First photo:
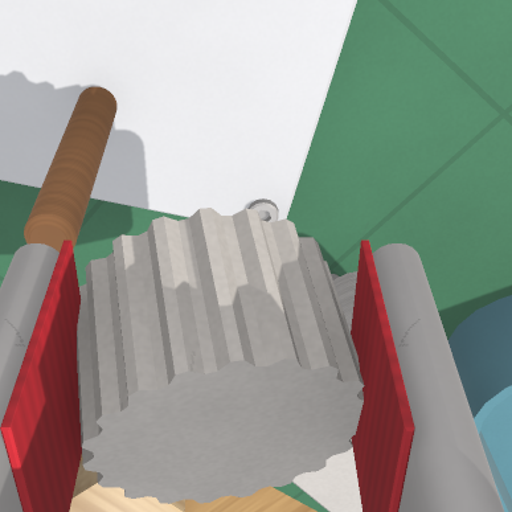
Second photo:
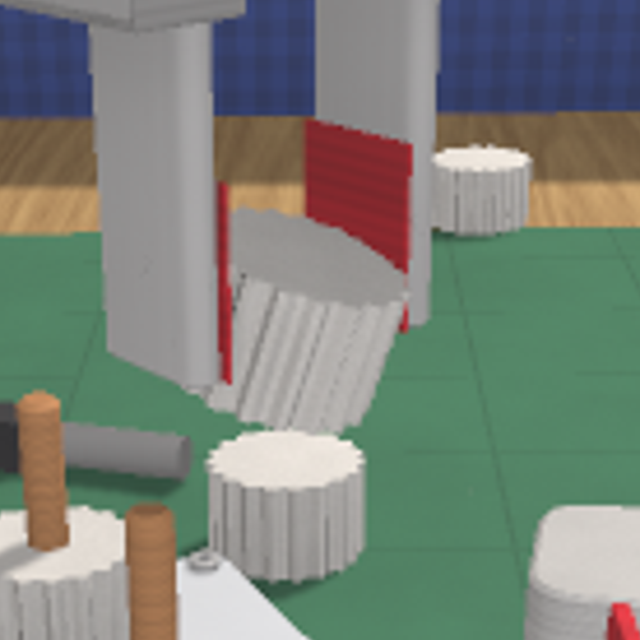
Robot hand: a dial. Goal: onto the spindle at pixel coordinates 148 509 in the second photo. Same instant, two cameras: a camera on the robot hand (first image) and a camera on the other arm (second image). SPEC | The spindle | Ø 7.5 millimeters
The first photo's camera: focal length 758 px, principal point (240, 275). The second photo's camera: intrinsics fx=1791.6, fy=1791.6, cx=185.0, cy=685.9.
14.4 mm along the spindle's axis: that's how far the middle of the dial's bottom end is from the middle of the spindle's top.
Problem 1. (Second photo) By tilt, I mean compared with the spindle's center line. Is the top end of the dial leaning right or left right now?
Right
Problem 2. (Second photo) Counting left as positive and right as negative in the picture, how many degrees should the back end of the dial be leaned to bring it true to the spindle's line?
16.7°
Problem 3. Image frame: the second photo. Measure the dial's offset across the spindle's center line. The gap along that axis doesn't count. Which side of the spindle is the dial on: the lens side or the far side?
the far side
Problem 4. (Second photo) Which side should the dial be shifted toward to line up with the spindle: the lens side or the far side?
the lens side
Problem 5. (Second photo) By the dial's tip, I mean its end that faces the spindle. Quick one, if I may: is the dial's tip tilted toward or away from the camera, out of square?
Away
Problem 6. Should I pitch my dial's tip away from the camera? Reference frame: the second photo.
No.
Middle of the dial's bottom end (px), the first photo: (203, 297)
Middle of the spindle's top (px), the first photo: (48, 240)
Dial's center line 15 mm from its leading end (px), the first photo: (222, 399)
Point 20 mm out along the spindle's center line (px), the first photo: (15, 332)
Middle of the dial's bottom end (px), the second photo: (264, 379)
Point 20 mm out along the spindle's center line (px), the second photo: (143, 381)
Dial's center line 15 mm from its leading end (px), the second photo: (293, 288)
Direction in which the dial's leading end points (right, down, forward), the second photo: [-0.26, 0.79, 0.56]
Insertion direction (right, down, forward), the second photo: [0.03, 0.87, 0.50]
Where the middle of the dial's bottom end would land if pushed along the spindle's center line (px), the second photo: (265, 467)
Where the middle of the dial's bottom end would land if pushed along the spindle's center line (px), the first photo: (207, 234)
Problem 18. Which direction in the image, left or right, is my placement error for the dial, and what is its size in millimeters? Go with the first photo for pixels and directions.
Right, 22 mm
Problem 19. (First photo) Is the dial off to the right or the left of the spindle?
It's off to the right.
